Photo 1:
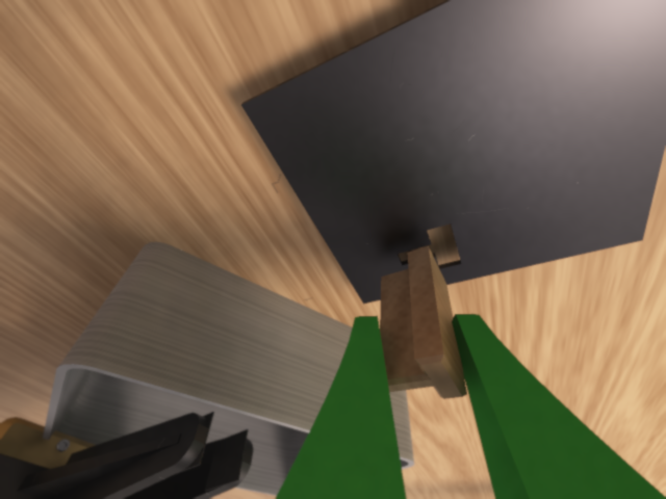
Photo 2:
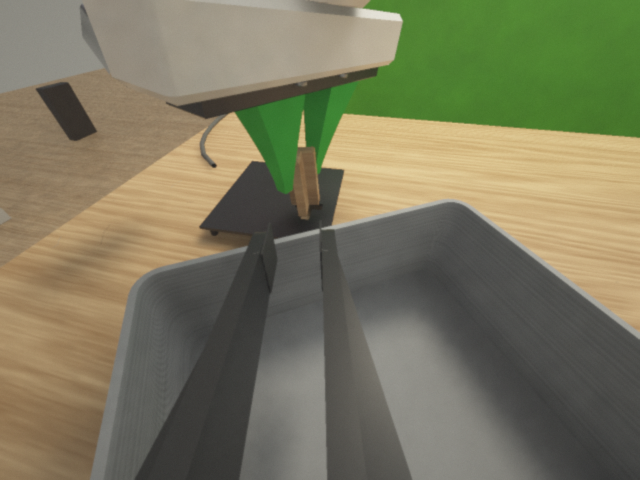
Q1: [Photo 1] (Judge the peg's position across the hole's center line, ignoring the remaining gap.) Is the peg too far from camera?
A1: Yes

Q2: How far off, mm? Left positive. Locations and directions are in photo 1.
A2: 6.7 mm

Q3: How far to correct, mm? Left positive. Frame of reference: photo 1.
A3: -6.7 mm

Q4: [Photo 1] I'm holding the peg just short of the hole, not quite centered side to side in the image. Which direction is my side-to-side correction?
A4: Rightward.

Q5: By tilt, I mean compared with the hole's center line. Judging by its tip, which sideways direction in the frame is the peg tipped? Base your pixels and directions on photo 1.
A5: Right

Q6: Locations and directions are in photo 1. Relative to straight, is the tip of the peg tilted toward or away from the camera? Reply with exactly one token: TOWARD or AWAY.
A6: AWAY

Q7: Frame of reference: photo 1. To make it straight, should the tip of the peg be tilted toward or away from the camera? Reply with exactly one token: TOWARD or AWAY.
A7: TOWARD

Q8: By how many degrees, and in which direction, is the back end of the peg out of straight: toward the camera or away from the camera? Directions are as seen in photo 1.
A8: 4°, toward the camera

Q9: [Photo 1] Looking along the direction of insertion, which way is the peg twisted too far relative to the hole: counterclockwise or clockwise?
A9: counterclockwise
